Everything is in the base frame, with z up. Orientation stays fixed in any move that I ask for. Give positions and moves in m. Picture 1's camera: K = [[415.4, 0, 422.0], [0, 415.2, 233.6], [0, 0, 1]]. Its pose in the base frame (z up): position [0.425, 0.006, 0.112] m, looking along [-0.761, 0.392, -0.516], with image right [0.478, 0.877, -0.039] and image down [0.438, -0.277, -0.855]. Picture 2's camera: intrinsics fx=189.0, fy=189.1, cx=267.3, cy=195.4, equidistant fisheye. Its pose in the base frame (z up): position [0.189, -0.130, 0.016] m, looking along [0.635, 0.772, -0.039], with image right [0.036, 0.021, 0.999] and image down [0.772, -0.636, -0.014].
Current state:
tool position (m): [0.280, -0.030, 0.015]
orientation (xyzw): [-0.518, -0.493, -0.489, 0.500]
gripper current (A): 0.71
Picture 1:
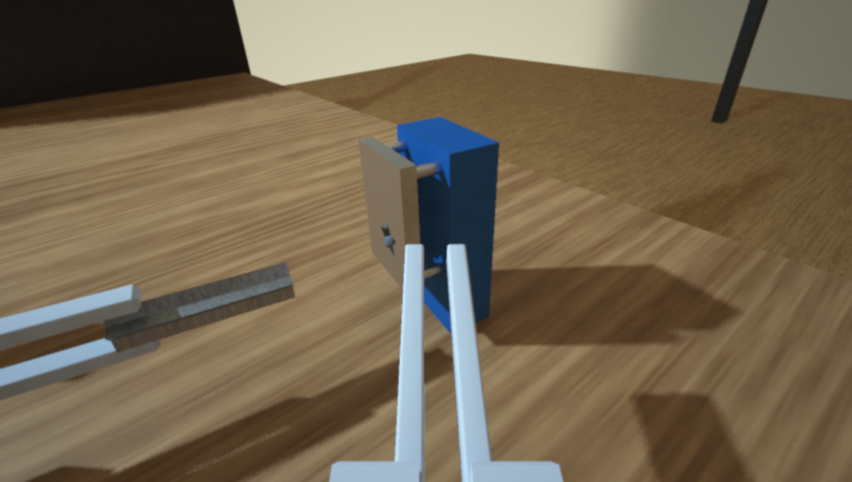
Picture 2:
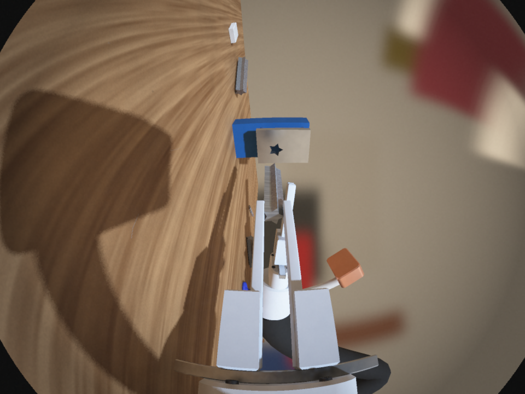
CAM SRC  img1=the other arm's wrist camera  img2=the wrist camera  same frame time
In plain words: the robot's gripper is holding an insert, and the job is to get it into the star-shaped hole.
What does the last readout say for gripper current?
0.71 A
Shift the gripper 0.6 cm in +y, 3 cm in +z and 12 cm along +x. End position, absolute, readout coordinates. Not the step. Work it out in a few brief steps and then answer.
Now at [0.280, -0.030, 0.015]
Move by [0.120, 0.006, 0.030]
x: 0.280 + 0.120 = 0.400
y: -0.030 + 0.006 = -0.024
z: 0.015 + 0.030 = 0.045
Answer: [0.400, -0.024, 0.045]
